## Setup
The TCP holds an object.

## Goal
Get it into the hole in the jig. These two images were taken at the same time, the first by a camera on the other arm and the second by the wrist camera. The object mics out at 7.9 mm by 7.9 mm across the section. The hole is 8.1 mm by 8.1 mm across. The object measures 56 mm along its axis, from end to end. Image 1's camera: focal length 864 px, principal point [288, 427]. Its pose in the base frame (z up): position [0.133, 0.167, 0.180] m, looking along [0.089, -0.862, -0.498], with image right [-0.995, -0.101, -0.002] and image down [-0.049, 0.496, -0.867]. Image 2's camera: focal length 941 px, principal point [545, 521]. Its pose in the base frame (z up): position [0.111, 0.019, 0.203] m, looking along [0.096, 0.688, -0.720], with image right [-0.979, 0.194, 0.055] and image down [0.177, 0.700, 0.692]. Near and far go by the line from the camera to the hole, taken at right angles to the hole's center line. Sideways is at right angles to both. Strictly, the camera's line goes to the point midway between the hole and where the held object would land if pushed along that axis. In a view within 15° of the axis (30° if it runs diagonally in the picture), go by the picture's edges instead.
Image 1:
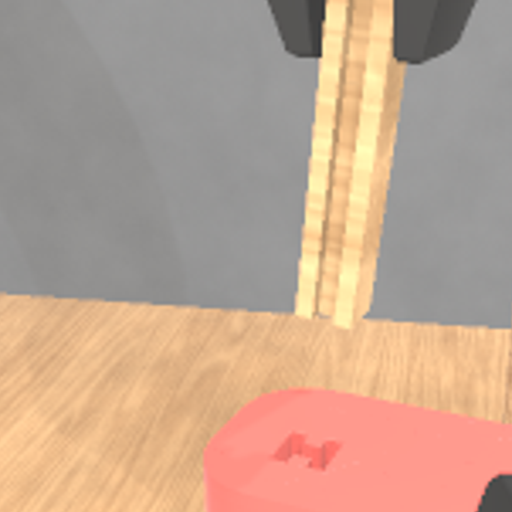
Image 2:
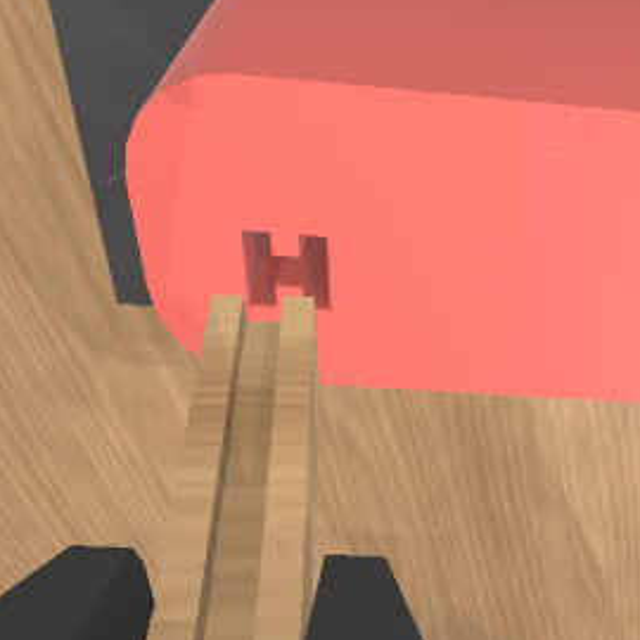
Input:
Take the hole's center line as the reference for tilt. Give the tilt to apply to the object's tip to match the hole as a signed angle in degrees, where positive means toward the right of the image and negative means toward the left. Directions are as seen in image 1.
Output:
+5°

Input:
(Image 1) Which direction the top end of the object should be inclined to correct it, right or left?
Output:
It should be inclined to the left.

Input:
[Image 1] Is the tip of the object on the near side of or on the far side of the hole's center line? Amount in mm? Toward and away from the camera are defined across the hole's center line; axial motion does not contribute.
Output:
far side, 4 mm

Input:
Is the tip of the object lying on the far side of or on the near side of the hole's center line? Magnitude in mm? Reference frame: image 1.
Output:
far side, 4 mm

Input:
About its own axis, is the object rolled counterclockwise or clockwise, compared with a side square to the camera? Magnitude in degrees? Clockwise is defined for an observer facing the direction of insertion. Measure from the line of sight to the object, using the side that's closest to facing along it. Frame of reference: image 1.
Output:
Unclear from this view: somewhere between 29 degrees clockwise and 2 degrees clockwise. I'd look again from closer, or from another side.

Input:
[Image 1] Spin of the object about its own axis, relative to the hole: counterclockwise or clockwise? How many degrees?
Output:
0 degrees

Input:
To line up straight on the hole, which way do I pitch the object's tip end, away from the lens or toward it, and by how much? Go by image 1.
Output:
Toward the lens, 2°

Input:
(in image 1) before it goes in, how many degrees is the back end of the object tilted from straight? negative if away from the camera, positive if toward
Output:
+2°

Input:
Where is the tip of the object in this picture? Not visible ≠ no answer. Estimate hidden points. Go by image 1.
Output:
[333, 311]

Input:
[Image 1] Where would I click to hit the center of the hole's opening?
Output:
[307, 449]

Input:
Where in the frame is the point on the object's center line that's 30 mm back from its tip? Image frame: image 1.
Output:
[362, 78]

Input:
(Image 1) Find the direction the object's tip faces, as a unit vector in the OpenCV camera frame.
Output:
[-0.09, 0.84, 0.53]

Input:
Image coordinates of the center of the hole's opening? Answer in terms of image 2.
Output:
[286, 272]

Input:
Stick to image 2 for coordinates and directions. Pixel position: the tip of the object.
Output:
[267, 337]

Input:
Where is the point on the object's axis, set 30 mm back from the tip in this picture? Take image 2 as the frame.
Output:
[239, 617]

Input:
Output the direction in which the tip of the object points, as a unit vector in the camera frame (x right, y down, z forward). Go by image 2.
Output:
[-0.15, -0.69, 0.70]

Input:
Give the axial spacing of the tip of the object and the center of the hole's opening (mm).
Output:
20 mm

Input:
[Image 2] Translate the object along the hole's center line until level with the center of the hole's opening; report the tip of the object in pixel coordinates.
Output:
[299, 226]

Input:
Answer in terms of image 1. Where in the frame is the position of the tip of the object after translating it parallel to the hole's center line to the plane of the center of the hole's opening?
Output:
[329, 435]
